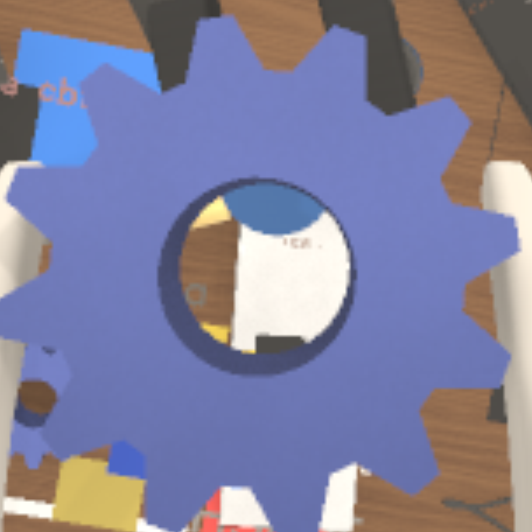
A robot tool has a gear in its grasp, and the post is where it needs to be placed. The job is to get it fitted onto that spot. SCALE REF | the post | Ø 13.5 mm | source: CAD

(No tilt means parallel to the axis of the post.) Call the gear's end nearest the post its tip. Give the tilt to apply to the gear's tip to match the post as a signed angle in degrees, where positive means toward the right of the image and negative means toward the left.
+8.6°
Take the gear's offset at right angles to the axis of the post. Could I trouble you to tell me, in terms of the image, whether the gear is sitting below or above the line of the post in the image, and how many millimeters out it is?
Below, 6.5 mm
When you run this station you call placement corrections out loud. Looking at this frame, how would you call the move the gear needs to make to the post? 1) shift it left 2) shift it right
1
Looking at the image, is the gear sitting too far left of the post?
No
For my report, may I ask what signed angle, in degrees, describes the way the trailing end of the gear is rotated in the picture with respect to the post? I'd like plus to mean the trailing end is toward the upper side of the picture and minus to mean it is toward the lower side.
+12.2°
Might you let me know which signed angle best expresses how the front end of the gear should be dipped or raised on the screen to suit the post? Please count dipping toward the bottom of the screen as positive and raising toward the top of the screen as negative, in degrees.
-12.2°
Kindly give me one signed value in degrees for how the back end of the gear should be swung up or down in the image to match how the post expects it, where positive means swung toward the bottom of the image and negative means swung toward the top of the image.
+12.2°
